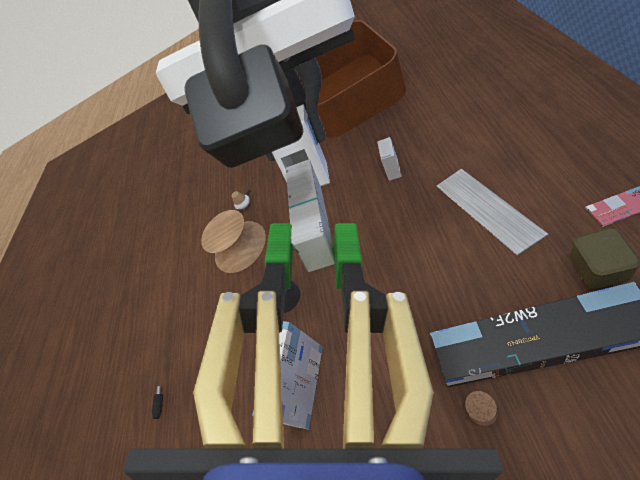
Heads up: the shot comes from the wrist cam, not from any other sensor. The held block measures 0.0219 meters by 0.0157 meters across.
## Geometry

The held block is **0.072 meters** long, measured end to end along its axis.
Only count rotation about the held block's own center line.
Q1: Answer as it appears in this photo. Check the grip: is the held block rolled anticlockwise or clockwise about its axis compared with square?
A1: Anticlockwise
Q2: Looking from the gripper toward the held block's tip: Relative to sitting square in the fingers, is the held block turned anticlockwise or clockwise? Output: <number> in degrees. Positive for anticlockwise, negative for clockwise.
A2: 19
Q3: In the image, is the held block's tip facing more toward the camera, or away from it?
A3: Away
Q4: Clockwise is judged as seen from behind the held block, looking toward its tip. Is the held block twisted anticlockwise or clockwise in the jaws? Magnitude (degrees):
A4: Anticlockwise, 19°
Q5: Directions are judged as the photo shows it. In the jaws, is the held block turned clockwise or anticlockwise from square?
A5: Anticlockwise
